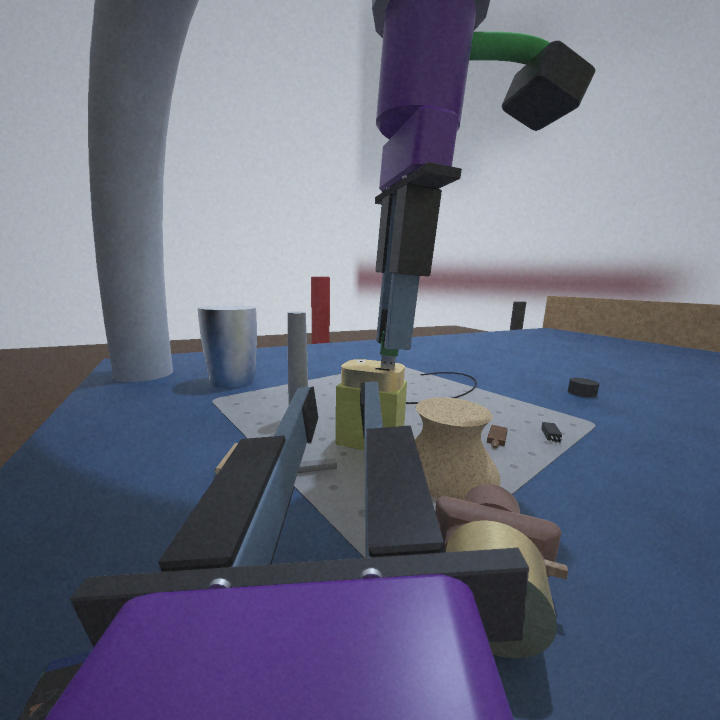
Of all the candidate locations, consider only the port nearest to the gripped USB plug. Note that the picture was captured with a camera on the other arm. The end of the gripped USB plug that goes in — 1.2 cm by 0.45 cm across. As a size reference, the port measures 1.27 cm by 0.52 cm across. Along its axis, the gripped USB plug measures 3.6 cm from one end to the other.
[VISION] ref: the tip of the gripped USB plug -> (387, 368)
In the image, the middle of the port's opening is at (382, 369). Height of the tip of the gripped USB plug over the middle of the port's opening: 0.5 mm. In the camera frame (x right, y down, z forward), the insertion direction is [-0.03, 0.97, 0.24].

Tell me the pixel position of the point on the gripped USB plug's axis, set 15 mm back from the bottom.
(389, 351)
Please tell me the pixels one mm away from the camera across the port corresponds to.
0.3
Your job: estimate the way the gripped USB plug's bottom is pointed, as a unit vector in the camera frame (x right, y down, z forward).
[-0.09, 0.96, 0.26]
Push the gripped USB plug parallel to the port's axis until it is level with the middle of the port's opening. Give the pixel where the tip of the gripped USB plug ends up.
(387, 369)
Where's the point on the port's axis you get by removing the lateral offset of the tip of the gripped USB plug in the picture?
(382, 368)
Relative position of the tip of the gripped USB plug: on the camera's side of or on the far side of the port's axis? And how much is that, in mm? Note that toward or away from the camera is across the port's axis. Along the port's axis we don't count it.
Hard to tell from this view: probably between 1.0 mm to the camera's side and 13.0 mm to the far side. A closer look or another angle would help.
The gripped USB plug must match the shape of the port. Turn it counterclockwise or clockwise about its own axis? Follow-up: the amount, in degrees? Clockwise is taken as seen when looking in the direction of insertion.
Unclear from this view: somewhere between 42 degrees clockwise and 9 degrees clockwise. I'd look again from closer, or from another side.
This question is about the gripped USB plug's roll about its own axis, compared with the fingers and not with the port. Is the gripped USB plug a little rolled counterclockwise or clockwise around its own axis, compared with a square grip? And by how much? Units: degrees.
Unclear from this view: probably between 29 degrees clockwise and 4 degrees counterclockwise. I'd look again from closer, or from another side.
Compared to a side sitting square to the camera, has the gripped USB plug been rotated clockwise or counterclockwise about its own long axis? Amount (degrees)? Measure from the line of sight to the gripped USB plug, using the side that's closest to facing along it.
Unclear from this view: probably between 13 degrees clockwise and 20 degrees counterclockwise. A closer look or another angle would help.
